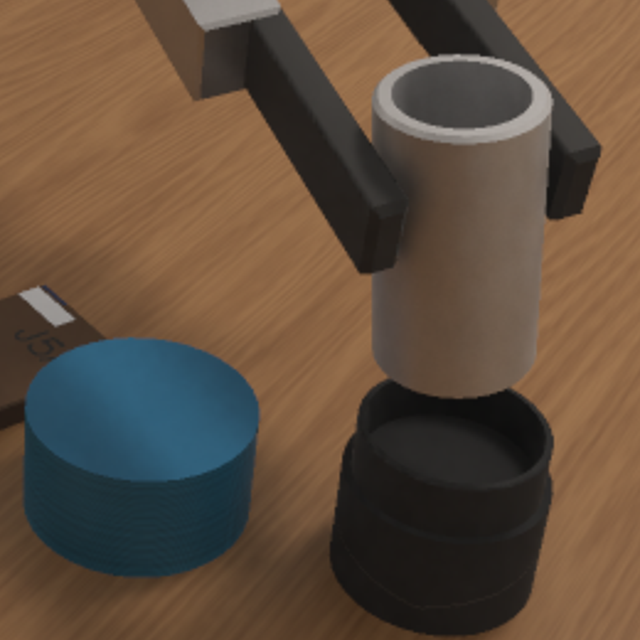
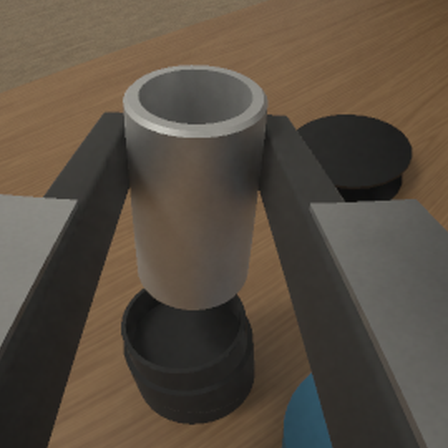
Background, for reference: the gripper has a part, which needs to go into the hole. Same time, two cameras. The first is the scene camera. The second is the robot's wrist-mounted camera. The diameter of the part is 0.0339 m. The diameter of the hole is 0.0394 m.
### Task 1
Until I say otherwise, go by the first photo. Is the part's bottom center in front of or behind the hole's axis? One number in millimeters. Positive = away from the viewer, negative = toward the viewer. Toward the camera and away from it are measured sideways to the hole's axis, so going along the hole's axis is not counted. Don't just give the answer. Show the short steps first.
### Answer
The first photo: bottom at (453, 346), hole at (455, 425)
The second photo: bottom at (193, 266), hole at (182, 319)
Let g be the gap along the axis, d the offset away from the first photo's camera, and s the offset to the right in the first photo
s ≈ -3.4 mm
In the first photo it looks 16.0 mm out along the axis: 0.8 g + 0.6 d = 16.0
In the second photo it looks 15.7 mm out along the axis: 0.59 g - 0.55 d + 0.6 s = 15.7
Solving: g = 24.5 mm, d = -6.0 mm
Answer: -6.0
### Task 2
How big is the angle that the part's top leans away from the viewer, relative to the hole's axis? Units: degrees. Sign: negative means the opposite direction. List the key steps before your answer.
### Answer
Bottom at (453, 346)
50 mm back along its center line: (460, 139)
If it were straight, that would be at (490, 135)
The difference has a component of 7.2 px toward the viewer
At about 2.37 px/mm, that's 7.2 / 2.37 = 3.0 mm
Its top leans asin(3.0 / 50) = 3° that way, so its bottom points away from the viewer
Answer: -3
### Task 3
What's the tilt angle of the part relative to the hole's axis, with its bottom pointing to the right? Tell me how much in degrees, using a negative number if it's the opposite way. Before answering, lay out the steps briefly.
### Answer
Bottom at (453, 346)
50 mm back along its center line: (460, 139)
If it were straight, that would be at (490, 135)
The difference has a component of 28.9 px to the left
At about 5.23 px/mm, that's 28.9 / 5.23 = 5.5 mm
Its top leans asin(5.5 / 50) = 6° that way, so its bottom points to the right
Answer: 6
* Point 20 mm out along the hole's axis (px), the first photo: (469, 350)
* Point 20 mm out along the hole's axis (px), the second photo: (174, 283)
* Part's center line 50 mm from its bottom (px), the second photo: (195, 130)
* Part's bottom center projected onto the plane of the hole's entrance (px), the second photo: (201, 311)
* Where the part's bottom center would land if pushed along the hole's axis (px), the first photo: (437, 439)
